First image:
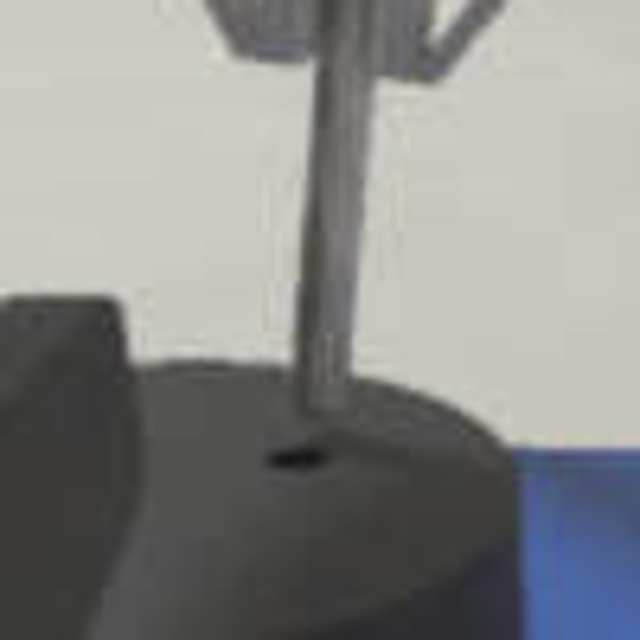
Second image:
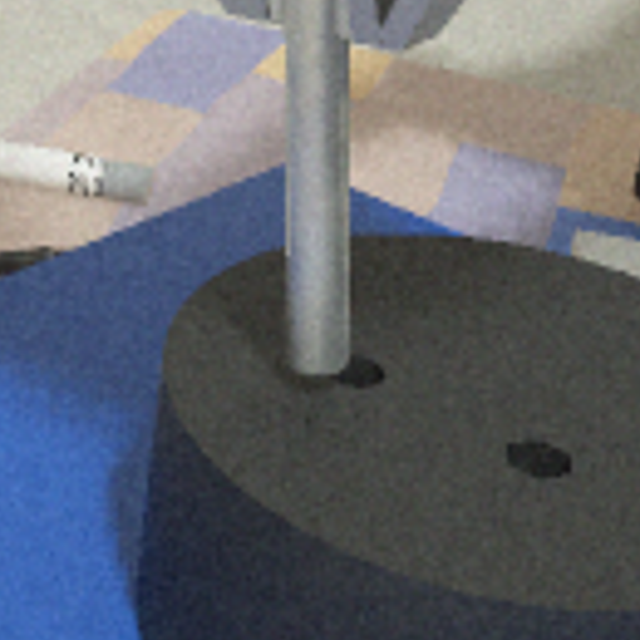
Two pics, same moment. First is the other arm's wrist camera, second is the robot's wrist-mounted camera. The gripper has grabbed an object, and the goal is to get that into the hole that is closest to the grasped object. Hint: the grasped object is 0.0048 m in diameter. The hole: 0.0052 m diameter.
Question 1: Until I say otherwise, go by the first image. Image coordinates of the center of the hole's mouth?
(298, 458)

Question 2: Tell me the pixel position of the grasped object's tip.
(316, 411)

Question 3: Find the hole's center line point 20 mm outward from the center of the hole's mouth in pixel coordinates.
(282, 213)

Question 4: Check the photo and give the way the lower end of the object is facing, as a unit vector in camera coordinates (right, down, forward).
[-0.11, 0.99, 0.09]

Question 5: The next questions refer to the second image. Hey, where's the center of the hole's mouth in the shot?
(354, 371)

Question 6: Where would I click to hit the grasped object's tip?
(318, 368)

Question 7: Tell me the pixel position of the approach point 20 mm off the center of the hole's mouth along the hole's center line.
(395, 147)

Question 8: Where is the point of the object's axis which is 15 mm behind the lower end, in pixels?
(317, 194)

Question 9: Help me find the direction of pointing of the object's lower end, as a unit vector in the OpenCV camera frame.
[0.00, 0.91, 0.41]

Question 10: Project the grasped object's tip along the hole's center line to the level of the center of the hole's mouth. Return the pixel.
(314, 389)

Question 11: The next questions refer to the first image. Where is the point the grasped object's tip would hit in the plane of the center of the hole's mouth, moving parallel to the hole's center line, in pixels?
(317, 435)

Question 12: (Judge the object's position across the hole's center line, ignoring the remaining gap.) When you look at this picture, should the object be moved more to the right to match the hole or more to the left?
left

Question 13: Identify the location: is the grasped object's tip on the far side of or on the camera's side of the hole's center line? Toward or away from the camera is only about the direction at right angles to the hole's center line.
Far side

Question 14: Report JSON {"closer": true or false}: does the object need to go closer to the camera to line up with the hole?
{"closer": true}

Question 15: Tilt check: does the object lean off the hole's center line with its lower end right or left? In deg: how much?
8° left

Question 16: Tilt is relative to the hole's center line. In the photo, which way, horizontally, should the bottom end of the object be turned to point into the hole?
Right

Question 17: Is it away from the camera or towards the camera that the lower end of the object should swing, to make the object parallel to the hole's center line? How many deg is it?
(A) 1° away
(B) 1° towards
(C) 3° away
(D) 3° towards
C

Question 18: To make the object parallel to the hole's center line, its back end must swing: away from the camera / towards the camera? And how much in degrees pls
3° towards

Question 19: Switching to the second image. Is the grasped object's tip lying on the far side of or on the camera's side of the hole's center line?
Camera's side

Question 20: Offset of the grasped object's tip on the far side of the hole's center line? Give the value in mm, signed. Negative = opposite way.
-4.1
